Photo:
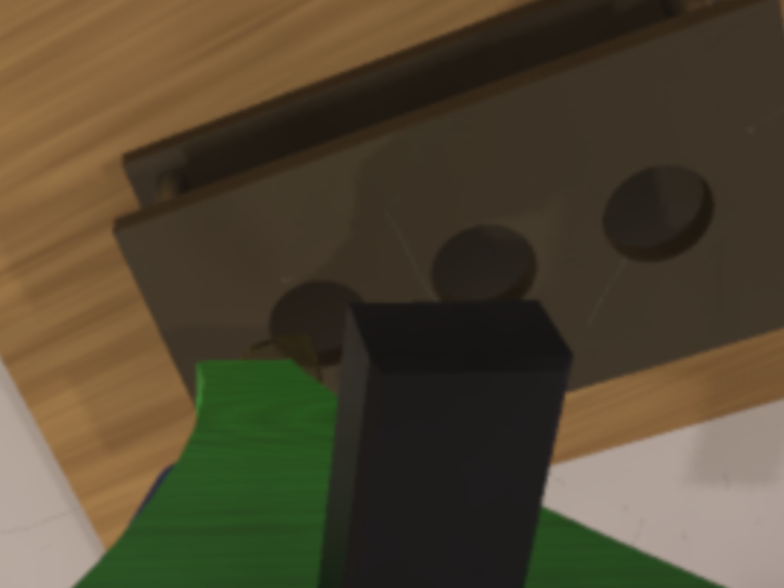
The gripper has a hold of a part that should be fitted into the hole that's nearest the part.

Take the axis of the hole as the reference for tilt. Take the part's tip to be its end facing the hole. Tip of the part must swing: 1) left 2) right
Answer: 1
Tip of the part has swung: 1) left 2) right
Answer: 2
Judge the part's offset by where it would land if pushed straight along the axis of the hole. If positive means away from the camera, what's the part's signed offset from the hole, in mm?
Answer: -1 mm
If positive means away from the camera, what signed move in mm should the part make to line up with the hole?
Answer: +1 mm
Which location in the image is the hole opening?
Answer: (319, 325)
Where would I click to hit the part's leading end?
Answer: (300, 341)
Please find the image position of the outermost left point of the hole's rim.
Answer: (269, 331)
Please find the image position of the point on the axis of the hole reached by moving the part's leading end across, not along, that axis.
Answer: (322, 346)
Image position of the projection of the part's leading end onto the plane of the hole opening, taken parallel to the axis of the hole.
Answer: (297, 320)
